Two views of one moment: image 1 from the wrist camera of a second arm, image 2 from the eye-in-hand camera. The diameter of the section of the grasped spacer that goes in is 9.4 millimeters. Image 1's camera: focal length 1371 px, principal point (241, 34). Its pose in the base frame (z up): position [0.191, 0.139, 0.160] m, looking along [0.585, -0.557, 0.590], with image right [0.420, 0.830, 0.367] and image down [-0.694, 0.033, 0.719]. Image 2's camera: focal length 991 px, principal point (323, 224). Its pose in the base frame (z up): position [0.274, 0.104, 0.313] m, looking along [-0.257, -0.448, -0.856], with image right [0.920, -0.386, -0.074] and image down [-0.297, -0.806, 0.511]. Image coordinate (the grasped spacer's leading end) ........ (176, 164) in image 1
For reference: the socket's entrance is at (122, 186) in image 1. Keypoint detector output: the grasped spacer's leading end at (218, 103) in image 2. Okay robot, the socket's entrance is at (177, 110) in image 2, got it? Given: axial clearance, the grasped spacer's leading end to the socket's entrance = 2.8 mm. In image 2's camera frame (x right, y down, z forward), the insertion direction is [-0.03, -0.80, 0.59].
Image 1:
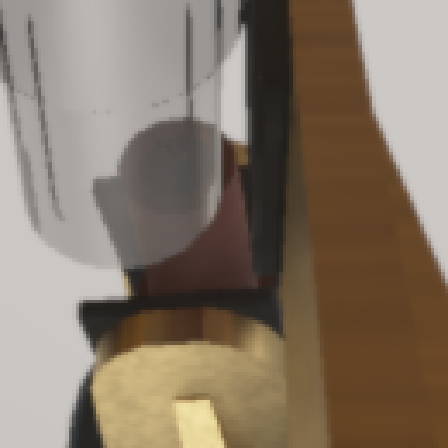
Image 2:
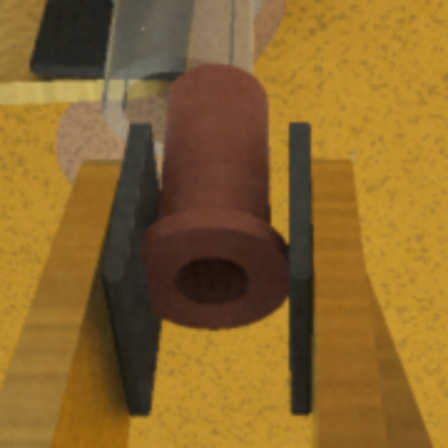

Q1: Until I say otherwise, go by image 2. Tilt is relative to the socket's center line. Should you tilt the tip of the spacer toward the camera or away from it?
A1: toward
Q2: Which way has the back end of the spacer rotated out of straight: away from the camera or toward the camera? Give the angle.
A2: Toward the camera, 7°
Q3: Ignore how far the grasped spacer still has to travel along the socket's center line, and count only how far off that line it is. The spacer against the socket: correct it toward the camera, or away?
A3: away
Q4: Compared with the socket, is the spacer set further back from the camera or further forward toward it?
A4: Further forward
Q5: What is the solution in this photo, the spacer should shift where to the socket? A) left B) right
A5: A
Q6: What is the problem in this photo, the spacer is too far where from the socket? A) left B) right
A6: B
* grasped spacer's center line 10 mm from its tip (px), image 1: (193, 236)
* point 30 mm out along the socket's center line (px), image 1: (138, 387)
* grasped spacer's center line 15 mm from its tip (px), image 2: (214, 220)
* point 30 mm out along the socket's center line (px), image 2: (156, 386)
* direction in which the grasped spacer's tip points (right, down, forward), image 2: [-0.05, -0.73, 0.68]
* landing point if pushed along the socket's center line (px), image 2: (219, 82)
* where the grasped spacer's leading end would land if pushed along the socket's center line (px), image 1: (176, 142)
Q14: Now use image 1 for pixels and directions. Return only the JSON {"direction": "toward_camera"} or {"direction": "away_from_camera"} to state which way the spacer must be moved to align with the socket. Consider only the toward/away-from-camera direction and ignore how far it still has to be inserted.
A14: {"direction": "toward_camera"}
